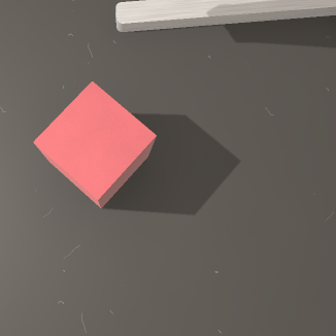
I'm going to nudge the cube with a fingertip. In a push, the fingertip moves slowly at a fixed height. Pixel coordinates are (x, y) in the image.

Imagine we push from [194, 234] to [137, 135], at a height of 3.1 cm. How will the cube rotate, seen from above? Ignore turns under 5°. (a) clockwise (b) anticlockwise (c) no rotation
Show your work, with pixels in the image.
In the image, it goes mostly up.
The center of mass is at [97, 150]. Projected to the push's height, it's at [96, 144].
The push's line passes right of the center of mass.
Pushing up, right of the center of mass, turns it counterclockwise.
Answer: b
